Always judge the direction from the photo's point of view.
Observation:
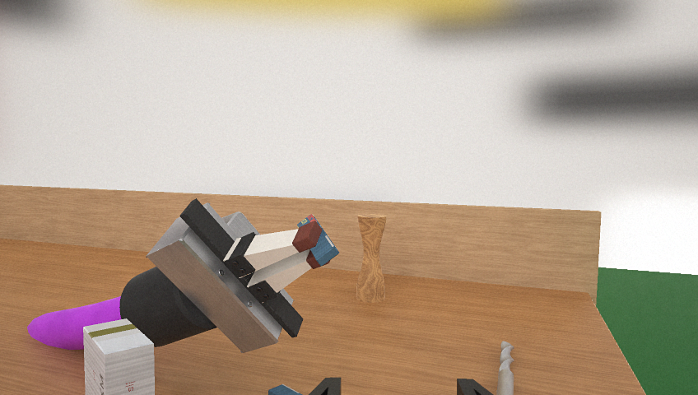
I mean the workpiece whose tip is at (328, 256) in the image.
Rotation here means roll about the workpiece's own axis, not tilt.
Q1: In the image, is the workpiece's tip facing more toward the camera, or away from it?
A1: Toward
